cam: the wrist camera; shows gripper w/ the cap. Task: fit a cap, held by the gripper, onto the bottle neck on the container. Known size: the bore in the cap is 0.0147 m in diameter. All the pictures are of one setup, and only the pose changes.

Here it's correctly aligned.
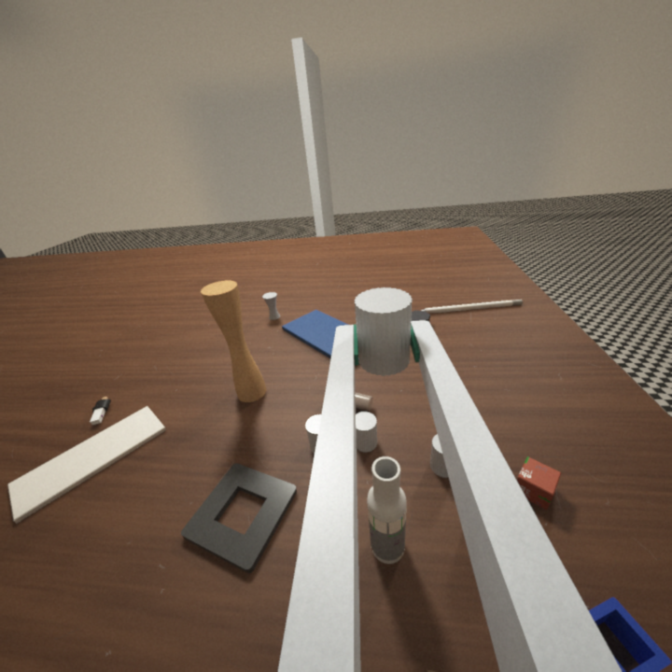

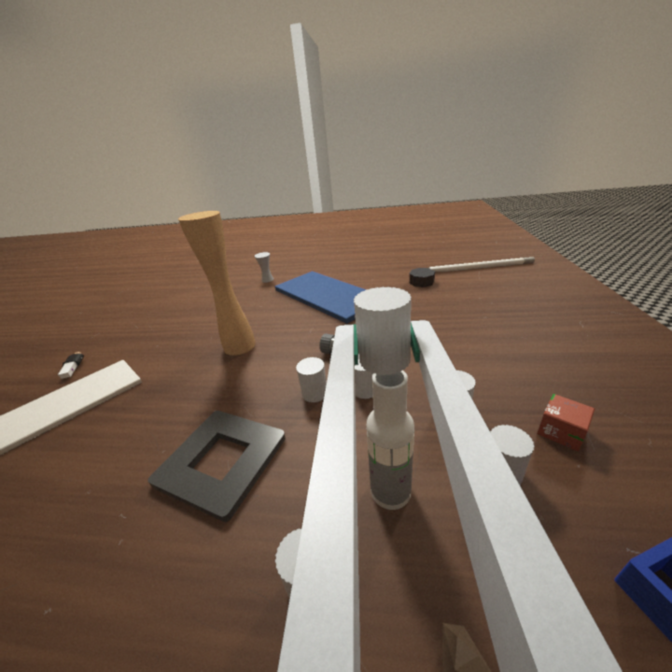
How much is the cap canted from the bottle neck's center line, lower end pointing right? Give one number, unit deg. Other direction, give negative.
1.1
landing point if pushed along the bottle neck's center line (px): [384, 377]
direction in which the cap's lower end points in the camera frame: [0.11, 0.86, 0.50]

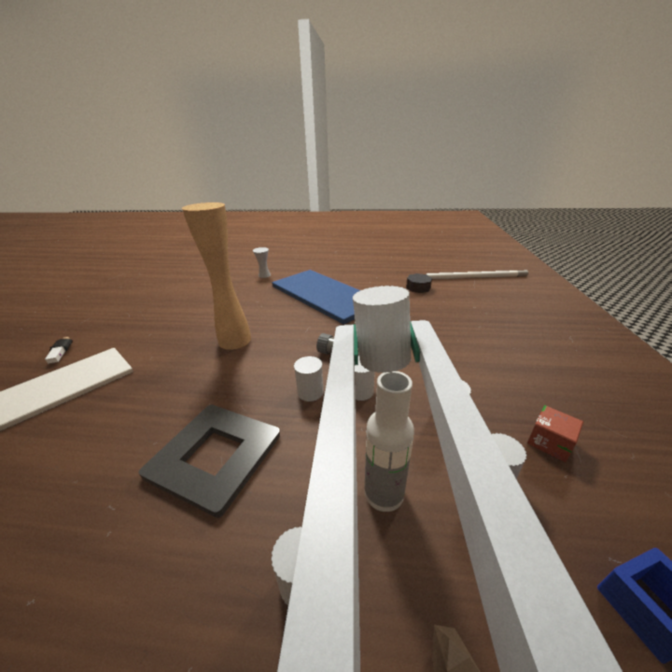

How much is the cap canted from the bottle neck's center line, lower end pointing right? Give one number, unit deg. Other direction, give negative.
7.1
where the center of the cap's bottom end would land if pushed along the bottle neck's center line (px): [383, 383]
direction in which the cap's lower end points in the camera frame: [0.13, 0.90, 0.43]

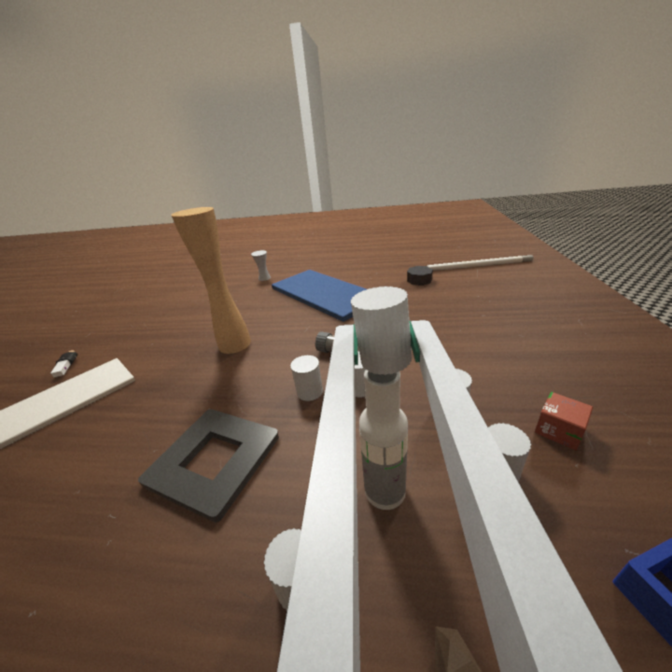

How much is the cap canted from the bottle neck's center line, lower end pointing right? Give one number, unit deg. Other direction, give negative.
5.0
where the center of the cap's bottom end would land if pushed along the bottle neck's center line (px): [386, 371]
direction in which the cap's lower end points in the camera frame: [0.17, 0.86, 0.47]

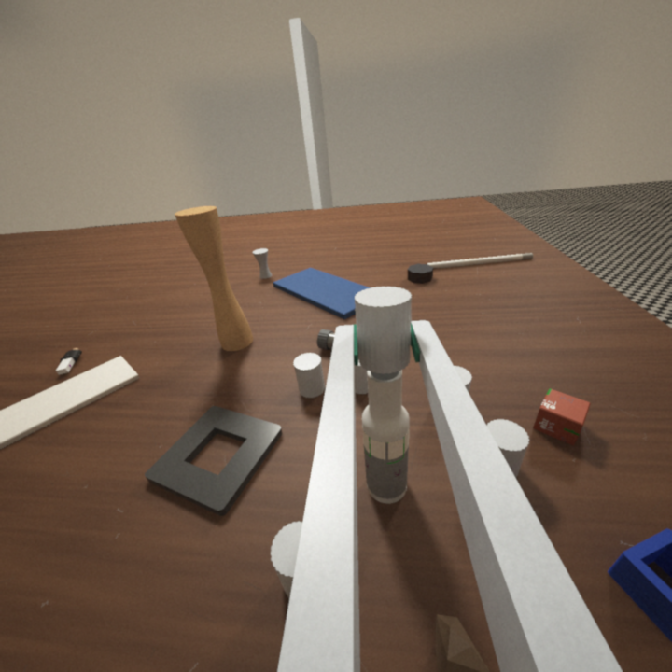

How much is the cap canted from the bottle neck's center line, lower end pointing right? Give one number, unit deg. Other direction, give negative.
0.2
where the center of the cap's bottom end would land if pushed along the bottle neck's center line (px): [384, 374]
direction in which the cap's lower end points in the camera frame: [0.09, 0.89, 0.46]

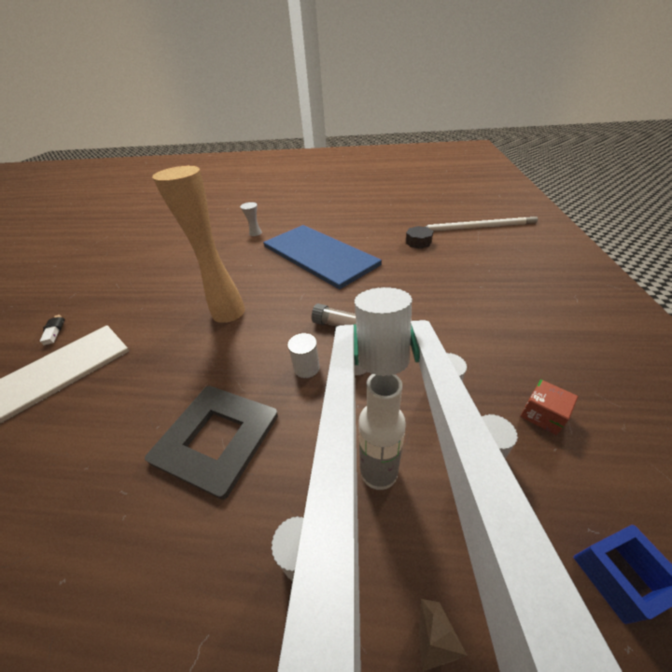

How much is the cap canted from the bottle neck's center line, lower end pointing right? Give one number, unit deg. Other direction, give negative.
3.6
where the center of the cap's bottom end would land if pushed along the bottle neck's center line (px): [383, 375]
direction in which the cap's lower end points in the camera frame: [0.10, 0.84, 0.53]

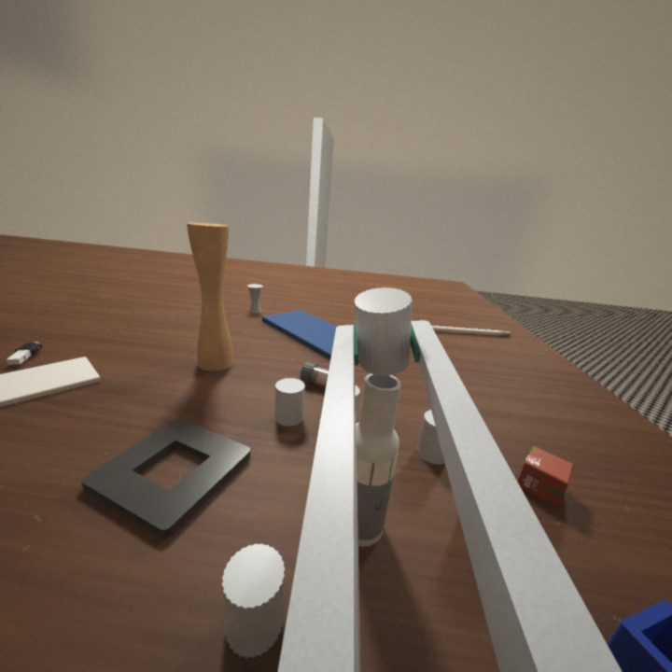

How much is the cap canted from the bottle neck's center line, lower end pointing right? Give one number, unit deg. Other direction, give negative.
7.6
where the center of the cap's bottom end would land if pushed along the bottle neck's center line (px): [381, 377]
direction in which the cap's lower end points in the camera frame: [0.10, 0.84, 0.53]

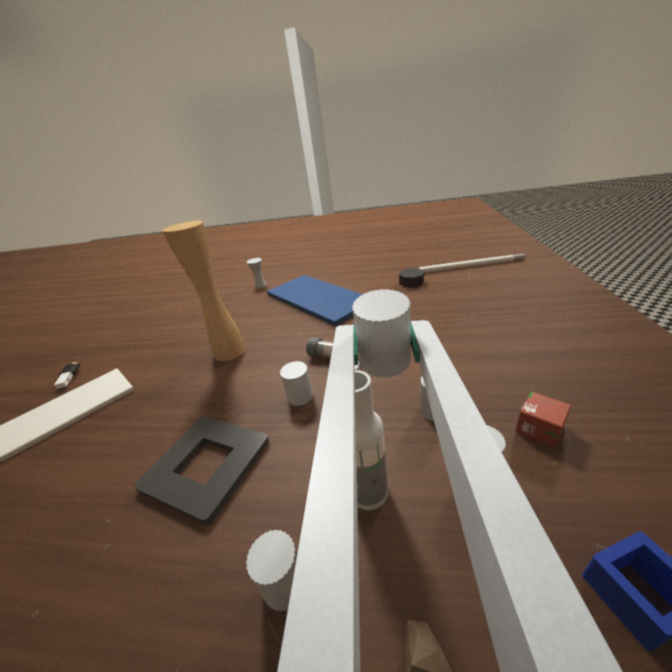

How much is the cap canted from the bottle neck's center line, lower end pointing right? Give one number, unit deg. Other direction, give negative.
1.1
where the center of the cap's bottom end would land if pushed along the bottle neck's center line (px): [386, 378]
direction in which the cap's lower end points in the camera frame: [0.15, 0.78, 0.61]
